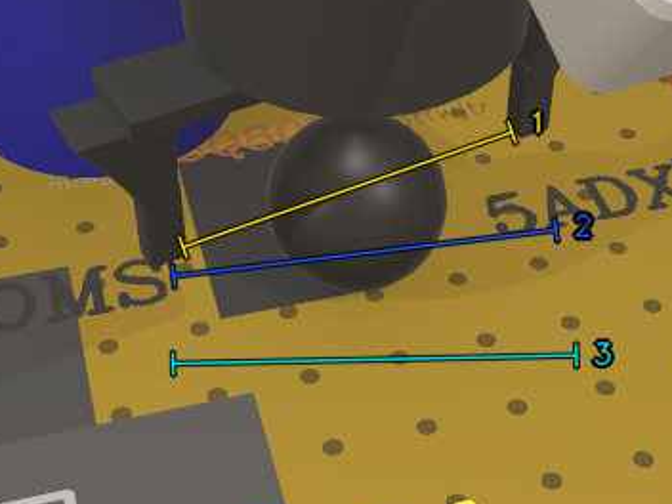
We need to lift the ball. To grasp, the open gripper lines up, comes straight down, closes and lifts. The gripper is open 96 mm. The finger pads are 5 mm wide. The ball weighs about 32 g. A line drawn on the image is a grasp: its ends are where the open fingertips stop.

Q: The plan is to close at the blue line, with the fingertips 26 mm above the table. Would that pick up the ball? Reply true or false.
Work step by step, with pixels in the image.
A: Open fingertips: (173, 276) and (556, 229)
Way in: clear.
The fingers overlap it by 10 mm from their tips.
They only catch its edge, so the first finger pushes it aside.
Answer: false
